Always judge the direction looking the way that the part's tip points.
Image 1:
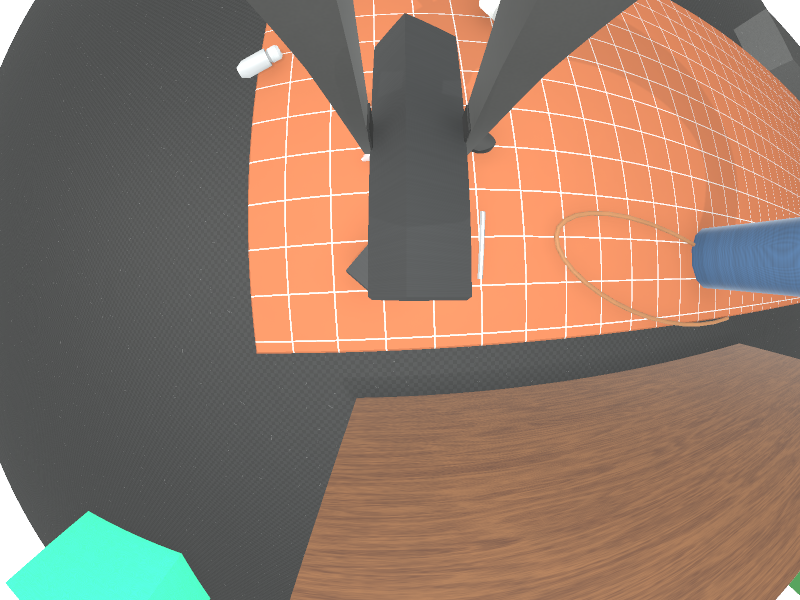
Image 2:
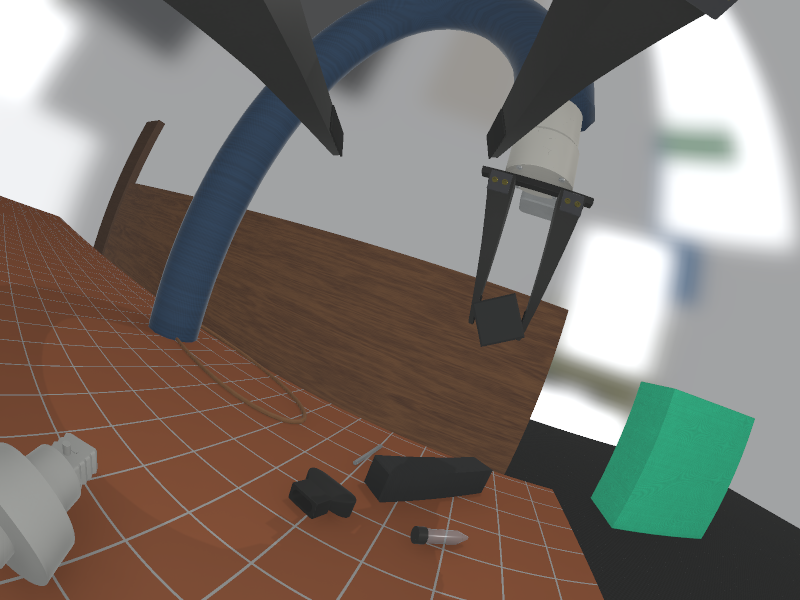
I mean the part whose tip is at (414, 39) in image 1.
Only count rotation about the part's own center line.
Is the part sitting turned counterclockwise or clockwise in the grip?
Clockwise
